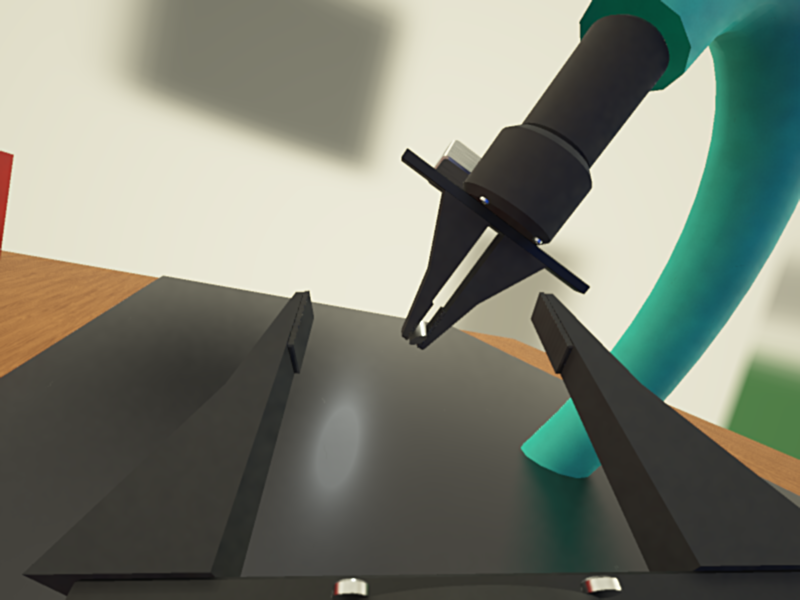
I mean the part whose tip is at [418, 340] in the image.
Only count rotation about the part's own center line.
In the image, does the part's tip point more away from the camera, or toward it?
Toward
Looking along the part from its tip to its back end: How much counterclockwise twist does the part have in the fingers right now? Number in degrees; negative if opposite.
-31
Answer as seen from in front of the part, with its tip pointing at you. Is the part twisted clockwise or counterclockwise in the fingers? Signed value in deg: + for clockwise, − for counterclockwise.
31
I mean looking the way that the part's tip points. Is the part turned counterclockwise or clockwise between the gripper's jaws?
Counterclockwise
